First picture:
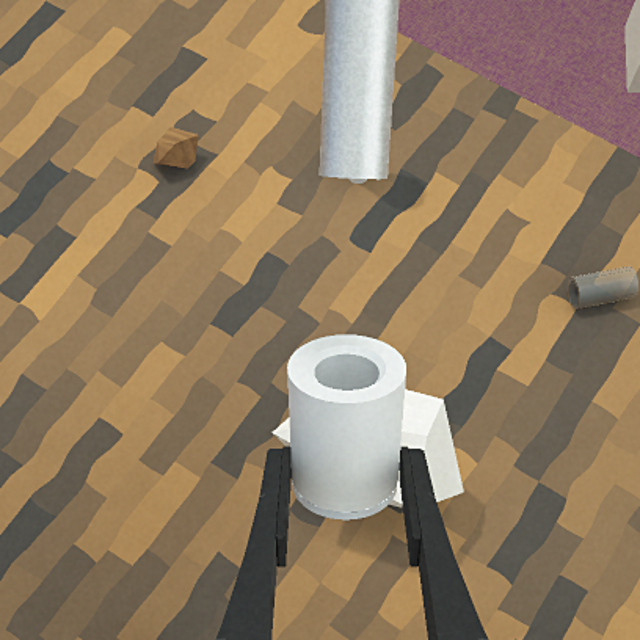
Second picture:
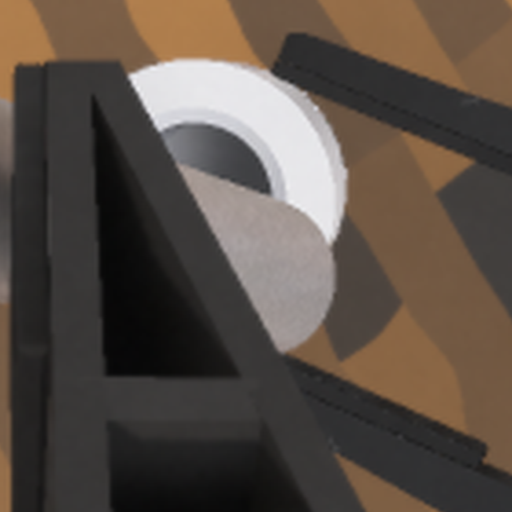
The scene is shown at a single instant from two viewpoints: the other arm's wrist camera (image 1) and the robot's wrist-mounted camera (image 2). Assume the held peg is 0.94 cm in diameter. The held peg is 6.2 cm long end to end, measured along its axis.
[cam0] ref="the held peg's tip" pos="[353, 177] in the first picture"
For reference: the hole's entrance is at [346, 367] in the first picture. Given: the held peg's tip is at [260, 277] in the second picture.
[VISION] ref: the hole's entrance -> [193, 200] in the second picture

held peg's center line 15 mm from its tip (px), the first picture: [359, 55]
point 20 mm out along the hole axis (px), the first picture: [348, 262]
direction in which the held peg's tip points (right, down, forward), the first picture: [-0.04, 0.93, 0.36]
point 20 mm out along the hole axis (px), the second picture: [168, 214]
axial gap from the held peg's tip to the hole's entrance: 36.9 mm
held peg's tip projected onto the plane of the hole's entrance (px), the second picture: [291, 238]
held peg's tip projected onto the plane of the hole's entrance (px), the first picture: [348, 393]
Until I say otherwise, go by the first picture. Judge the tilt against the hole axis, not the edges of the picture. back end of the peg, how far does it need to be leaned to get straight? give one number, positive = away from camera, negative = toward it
-20°
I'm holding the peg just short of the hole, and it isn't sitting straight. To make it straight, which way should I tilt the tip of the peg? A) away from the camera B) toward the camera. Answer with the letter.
A
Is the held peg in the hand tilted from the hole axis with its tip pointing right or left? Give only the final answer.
left
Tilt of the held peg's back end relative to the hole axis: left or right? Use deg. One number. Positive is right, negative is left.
2
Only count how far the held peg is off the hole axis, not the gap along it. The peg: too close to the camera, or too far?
Too close
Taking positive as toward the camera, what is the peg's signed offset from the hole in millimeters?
+7.6 mm
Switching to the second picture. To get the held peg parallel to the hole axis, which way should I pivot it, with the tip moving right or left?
left
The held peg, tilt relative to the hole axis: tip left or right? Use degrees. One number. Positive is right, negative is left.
17
